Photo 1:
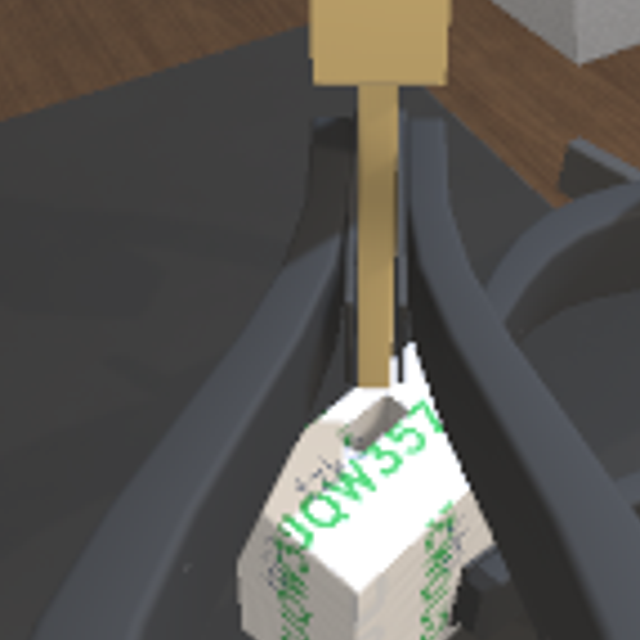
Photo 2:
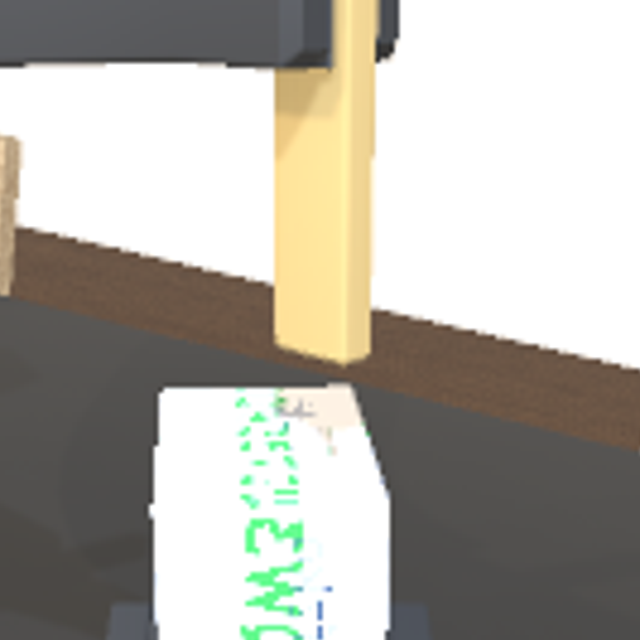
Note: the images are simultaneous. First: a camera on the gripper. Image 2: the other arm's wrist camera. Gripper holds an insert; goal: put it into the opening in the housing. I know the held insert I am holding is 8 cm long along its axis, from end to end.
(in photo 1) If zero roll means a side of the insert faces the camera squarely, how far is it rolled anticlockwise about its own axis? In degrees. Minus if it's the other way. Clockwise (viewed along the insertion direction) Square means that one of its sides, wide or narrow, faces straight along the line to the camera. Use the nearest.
0.0
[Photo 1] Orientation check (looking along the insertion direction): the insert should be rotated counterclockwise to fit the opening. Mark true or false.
False
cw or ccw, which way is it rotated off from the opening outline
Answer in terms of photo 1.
ccw
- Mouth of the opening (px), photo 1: [373, 423]
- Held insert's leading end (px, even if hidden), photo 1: [374, 364]
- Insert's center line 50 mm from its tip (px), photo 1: [379, 86]
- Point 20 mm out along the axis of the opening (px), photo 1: [374, 329]
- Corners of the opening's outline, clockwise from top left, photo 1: [333, 435], [386, 392], [412, 411], [359, 455]
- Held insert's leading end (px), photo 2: [322, 354]
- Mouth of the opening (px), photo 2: [311, 442]
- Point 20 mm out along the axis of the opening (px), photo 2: [311, 270]
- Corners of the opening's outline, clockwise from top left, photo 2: [285, 427], [330, 426], [338, 458], [291, 459]
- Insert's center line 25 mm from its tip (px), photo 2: [323, 122]
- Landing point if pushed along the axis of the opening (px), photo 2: [321, 446]
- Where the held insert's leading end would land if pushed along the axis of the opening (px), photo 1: [374, 414]
